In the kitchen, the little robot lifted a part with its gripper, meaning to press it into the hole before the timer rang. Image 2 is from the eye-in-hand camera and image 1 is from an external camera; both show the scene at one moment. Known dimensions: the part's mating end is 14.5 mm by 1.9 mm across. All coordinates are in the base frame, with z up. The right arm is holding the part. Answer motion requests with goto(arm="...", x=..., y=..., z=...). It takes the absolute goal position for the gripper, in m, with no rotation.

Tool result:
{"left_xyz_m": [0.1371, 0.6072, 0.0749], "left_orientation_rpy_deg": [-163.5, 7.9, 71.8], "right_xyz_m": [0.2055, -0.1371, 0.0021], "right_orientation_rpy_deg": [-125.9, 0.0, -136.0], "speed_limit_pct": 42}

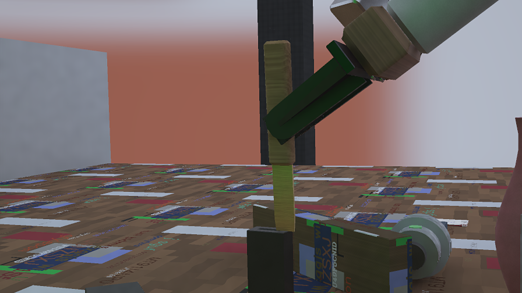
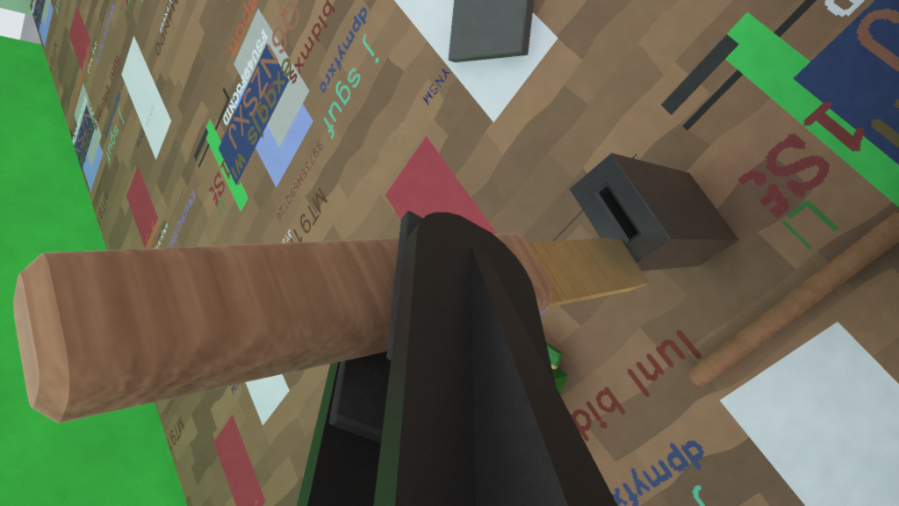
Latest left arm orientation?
[-163.5, 7.9, 71.8]

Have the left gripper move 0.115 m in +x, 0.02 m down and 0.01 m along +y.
goto(arm="left", x=0.2521, y=0.6172, z=0.0549)

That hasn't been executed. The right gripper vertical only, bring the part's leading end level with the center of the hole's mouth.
goto(arm="right", x=0.2055, y=-0.1371, z=0.0015)
